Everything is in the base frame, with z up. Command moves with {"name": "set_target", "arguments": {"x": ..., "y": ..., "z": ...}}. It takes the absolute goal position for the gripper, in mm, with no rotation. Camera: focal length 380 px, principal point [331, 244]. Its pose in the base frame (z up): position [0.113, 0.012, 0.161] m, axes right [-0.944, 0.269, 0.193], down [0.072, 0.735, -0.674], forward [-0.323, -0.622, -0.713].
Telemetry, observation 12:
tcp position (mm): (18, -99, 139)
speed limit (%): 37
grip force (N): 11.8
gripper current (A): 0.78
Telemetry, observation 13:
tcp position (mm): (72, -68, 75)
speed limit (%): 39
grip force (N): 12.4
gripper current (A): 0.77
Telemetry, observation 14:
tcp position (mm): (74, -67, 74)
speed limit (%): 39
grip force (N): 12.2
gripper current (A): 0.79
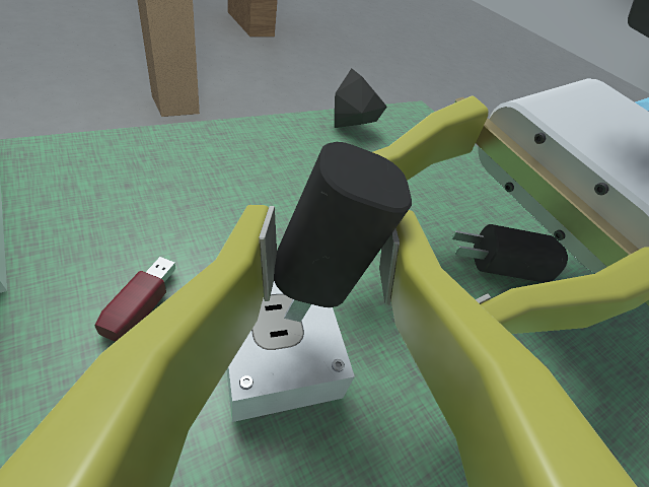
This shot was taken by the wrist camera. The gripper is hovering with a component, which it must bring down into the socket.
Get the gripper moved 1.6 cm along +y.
{"name": "set_target", "arguments": {"x": 74, "y": -51, "z": 74}}
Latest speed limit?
39%
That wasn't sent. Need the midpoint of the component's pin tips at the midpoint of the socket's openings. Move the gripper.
{"name": "set_target", "arguments": {"x": 78, "y": -73, "z": 54}}
